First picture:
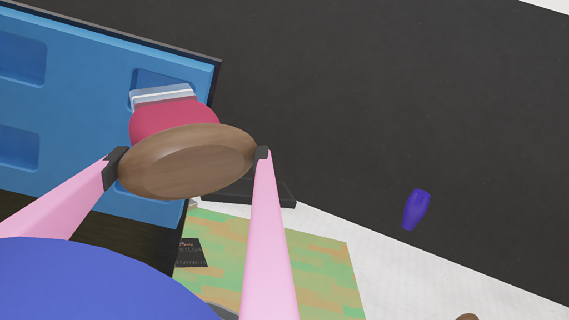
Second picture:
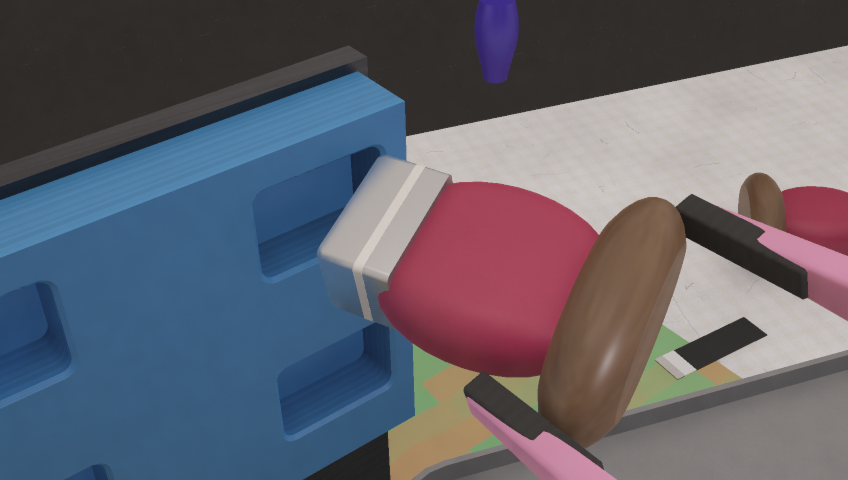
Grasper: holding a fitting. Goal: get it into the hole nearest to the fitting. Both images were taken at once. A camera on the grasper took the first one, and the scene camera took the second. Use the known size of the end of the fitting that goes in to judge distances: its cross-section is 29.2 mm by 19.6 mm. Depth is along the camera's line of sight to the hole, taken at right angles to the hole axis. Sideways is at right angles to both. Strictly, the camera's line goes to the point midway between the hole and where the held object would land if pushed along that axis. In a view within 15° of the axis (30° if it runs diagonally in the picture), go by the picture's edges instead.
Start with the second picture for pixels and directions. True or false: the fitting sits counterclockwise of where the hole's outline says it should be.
True.
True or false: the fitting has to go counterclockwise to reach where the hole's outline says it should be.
False.
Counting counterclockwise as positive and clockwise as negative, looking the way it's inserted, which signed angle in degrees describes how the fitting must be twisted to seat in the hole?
-16°
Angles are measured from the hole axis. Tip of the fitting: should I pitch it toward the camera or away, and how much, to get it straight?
Away, 19°
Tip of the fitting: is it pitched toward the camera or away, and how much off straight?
Toward, 19°
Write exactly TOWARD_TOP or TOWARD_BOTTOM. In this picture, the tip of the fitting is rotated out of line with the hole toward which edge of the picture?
TOWARD_BOTTOM
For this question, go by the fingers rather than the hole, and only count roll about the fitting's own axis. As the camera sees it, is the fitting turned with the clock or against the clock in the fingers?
with
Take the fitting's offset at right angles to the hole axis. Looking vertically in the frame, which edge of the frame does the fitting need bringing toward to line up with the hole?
The bottom edge
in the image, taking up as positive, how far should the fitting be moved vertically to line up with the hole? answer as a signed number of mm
-1.7 mm
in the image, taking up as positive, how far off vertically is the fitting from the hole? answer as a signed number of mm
+1.7 mm
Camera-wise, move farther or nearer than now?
Nearer
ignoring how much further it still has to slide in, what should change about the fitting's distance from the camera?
make it closer
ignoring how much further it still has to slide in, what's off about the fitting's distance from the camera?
it's too far
